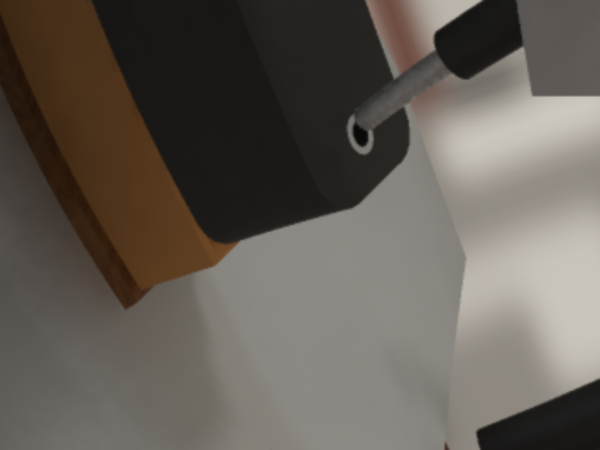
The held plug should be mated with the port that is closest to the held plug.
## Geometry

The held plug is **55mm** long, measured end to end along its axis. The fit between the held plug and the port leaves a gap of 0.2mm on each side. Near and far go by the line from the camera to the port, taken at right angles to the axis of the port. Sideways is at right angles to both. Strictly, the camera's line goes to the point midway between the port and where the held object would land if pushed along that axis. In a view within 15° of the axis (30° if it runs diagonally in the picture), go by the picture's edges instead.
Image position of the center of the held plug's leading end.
(361, 120)

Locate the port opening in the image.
(360, 133)

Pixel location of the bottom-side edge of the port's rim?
(364, 146)

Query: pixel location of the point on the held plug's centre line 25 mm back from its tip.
(497, 26)

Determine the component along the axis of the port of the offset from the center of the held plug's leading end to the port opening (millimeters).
6 mm

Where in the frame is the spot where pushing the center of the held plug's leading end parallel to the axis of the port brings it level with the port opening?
(331, 131)

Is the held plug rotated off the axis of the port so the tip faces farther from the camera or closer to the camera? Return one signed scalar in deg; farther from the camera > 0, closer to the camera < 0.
4

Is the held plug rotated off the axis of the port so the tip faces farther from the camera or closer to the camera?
Farther

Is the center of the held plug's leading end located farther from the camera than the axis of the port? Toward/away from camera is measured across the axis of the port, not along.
No

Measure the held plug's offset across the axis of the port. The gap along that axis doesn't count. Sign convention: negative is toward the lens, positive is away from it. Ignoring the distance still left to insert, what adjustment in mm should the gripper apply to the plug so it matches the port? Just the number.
7
